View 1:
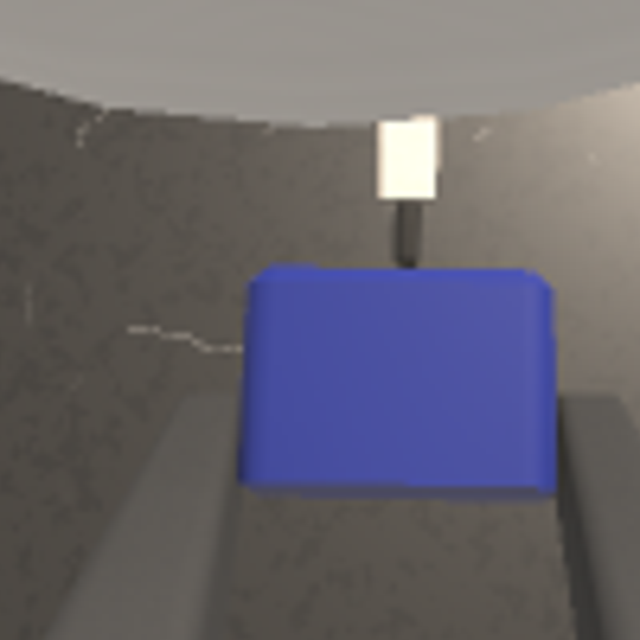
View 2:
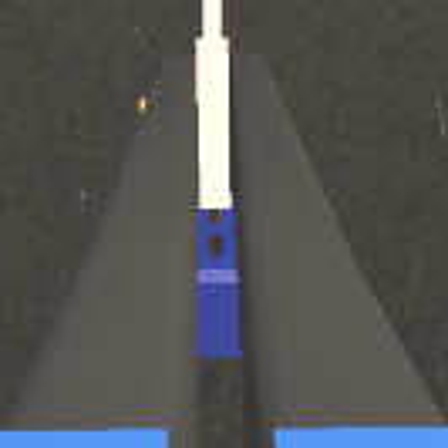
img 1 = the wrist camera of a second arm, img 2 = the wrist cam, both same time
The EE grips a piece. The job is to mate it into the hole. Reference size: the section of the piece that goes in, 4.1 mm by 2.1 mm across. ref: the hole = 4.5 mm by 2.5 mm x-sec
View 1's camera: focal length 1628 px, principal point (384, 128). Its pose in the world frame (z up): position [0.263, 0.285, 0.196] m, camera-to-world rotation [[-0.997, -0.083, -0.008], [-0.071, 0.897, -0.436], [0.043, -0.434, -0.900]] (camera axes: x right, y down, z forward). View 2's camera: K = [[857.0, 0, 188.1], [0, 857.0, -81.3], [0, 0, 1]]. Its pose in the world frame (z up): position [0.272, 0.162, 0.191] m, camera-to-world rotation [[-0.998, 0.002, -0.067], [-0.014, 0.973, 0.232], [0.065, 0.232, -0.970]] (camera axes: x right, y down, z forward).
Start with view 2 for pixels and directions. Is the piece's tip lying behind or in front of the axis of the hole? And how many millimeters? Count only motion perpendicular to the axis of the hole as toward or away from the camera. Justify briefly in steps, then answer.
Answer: View 2: tip at (215, 217), hole at (215, 244)
View 1: tip at (407, 263), hole at (404, 280)
Let g be the gap along the axis, d the offset away from view 2's camera, and s the offset to the right in view 2
s ≈ 0.0 mm
In view 2 it looks 4.0 mm out along the axis: 0.72 g + 0.7 d = 4.0
In view 1 it looks 1.4 mm out along the axis: 0.98 g - 0.19 d + 0.01 s = 1.4
Solving: g = 2.1 mm, d = 3.5 mm
Answer: 3.5 mm behind

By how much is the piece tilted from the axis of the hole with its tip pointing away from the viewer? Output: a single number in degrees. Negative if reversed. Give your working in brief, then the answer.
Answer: If it were straight, the piece would be seen about 48° from end-on
It's seen about 48° from end-on
Its back end leans 48 - 48 = 0°
Answer: 0
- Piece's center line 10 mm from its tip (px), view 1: (410, 143)
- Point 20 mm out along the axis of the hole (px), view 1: (410, 38)
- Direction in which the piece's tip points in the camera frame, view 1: [-0.03, 0.96, -0.28]
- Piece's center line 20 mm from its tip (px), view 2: (213, 109)
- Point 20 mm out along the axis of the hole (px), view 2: (213, 136)
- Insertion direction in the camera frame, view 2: [0.03, 0.92, 0.39]
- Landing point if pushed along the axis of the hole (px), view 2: (215, 228)
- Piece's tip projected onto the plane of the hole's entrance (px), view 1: (406, 289)
